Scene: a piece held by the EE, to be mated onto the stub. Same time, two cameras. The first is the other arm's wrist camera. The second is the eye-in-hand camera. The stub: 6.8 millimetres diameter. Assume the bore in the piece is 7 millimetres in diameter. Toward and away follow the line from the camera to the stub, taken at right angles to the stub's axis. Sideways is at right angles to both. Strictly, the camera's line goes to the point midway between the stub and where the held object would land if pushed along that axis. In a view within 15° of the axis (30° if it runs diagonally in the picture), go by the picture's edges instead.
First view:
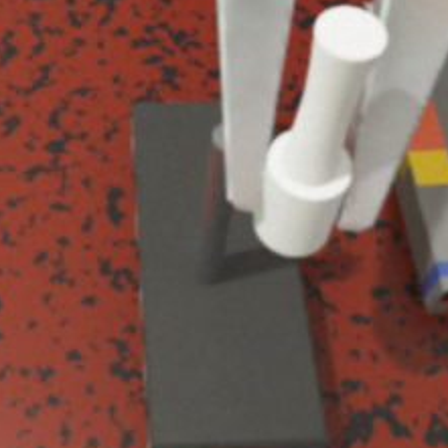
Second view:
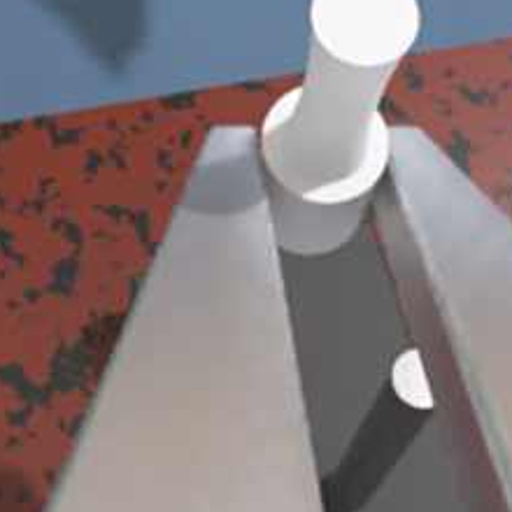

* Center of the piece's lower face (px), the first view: [291, 223]
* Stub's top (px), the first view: [229, 136]
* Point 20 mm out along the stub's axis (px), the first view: [239, 78]
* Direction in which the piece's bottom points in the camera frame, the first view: [0.01, 0.63, 0.77]
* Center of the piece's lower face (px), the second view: [306, 200]
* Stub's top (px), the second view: [422, 377]
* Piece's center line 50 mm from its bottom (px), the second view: [363, 22]
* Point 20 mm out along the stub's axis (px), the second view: [453, 329]
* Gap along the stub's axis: 6 mm
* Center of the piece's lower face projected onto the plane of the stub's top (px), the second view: [301, 218]
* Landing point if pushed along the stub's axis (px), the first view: [286, 238]
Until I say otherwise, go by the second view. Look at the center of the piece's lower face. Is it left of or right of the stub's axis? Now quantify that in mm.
Left, 20 mm
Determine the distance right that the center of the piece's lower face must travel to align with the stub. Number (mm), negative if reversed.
20
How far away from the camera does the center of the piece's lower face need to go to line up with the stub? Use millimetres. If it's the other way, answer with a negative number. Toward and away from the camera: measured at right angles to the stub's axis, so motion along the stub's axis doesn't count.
-12
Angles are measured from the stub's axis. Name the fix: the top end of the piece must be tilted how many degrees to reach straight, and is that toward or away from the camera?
2 degrees away from the camera
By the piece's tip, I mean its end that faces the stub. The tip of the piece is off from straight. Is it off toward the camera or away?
away
